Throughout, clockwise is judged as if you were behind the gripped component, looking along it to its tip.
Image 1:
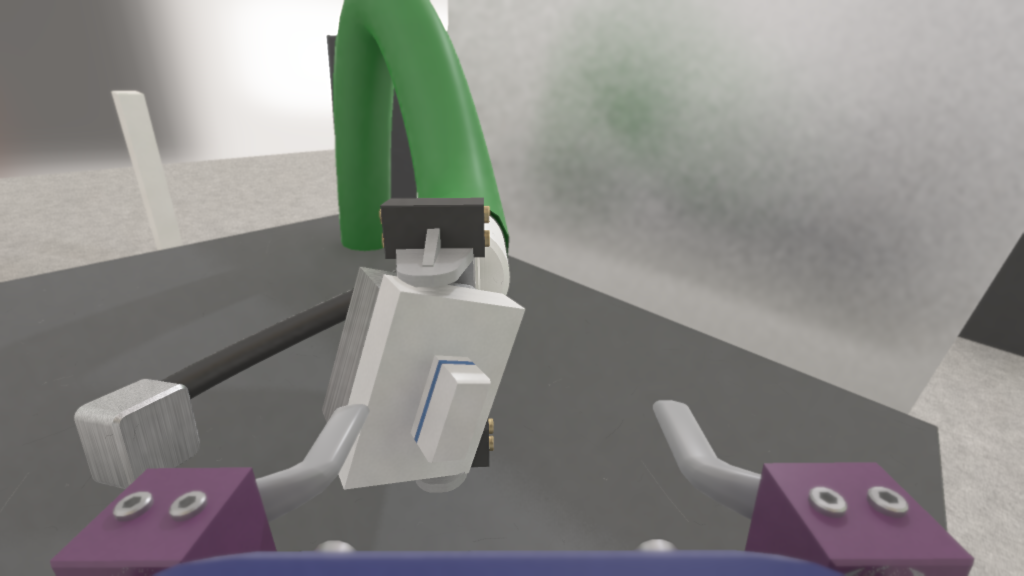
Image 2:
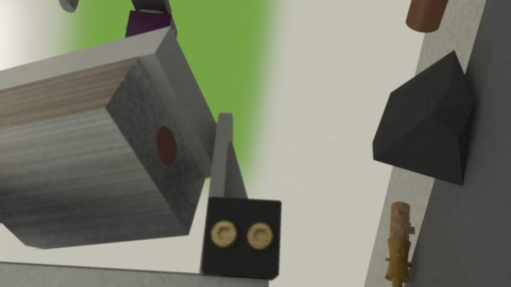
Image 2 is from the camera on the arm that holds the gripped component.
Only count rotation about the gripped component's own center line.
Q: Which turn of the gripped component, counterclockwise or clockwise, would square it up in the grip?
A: Clockwise
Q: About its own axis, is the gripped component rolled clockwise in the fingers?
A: No
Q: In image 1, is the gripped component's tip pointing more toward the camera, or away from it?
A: Toward
